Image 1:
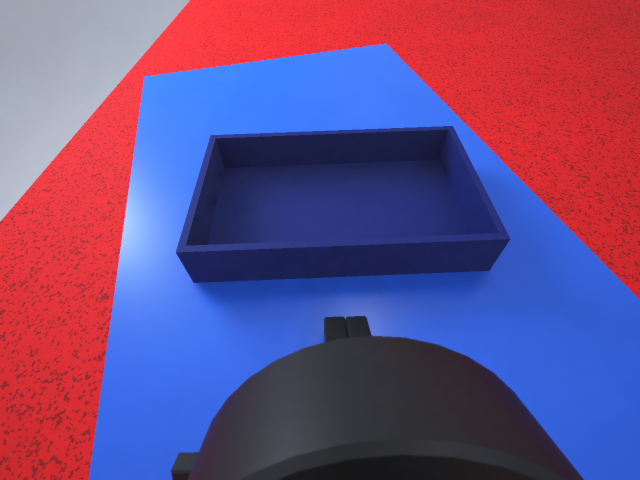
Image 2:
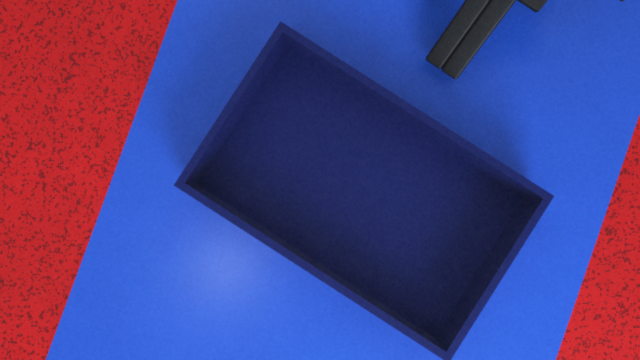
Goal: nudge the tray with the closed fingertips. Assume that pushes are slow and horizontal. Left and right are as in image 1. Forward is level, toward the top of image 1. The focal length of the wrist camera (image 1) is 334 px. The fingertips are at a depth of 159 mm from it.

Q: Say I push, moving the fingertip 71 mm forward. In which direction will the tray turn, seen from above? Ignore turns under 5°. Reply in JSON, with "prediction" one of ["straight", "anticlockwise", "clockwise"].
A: {"prediction": "straight"}
